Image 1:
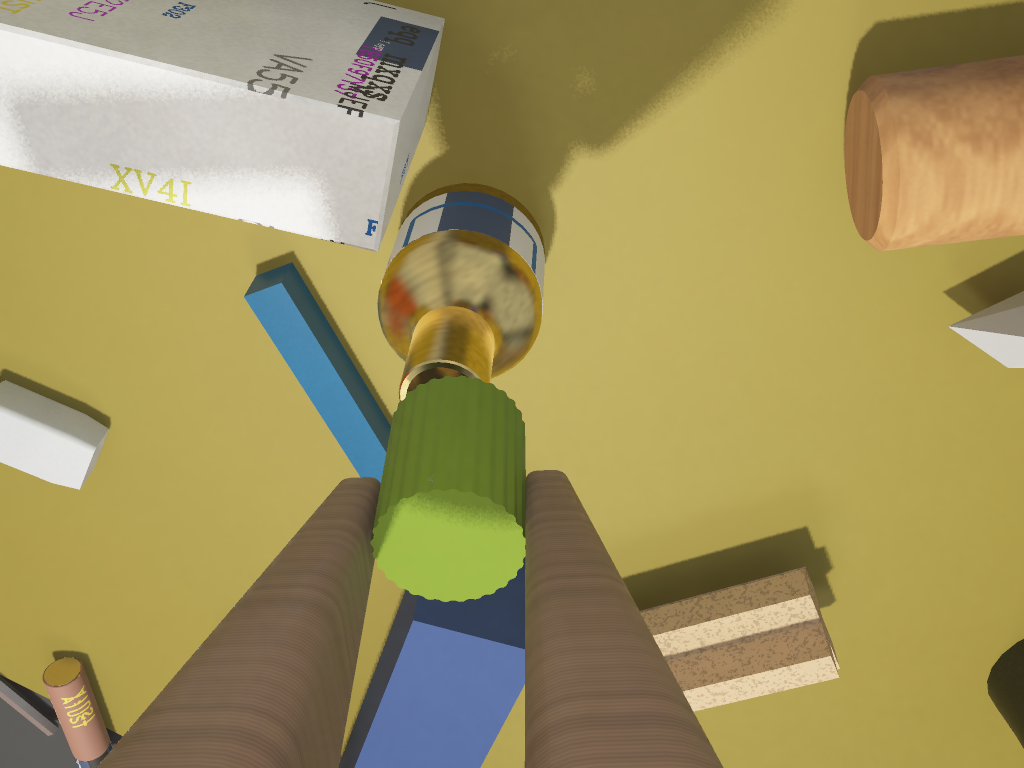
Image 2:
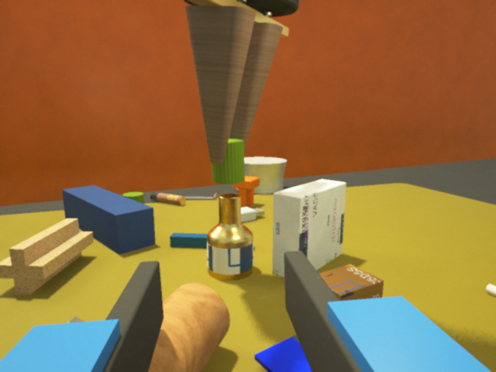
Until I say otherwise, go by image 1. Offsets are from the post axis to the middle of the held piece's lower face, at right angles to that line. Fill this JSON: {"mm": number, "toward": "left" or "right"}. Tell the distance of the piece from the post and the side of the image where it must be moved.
{"mm": 3.1, "toward": "left"}

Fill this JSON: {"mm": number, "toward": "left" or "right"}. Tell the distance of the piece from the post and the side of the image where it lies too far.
{"mm": 3.1, "toward": "right"}

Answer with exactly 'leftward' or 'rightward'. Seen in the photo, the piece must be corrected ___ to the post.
leftward

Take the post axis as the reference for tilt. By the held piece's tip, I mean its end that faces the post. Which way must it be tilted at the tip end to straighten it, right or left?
right

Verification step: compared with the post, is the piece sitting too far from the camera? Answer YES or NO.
NO
